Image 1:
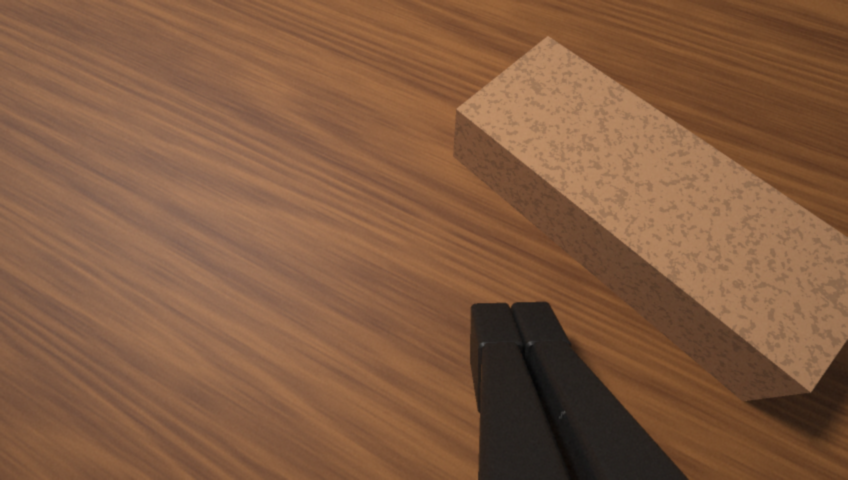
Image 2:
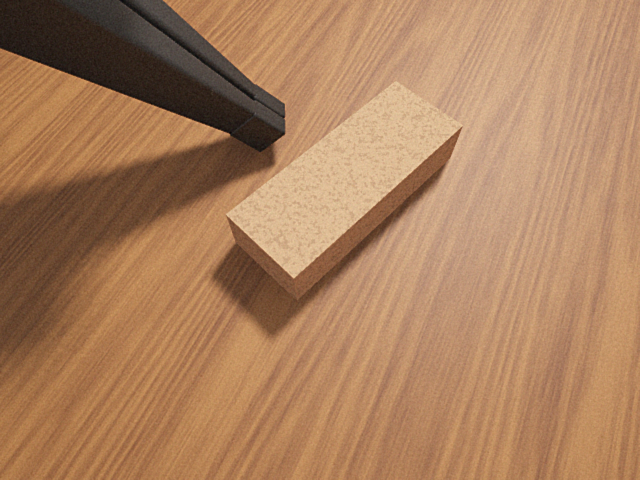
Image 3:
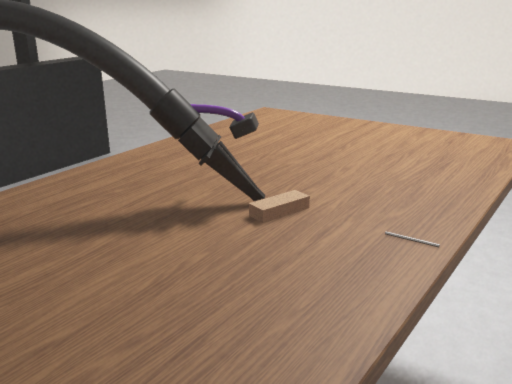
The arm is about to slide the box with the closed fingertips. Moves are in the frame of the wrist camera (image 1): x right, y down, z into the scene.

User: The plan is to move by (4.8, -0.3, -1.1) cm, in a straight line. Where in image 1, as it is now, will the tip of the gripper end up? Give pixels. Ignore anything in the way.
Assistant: (740, 330)

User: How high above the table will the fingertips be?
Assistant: 1.7 cm

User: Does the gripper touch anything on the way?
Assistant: Yes
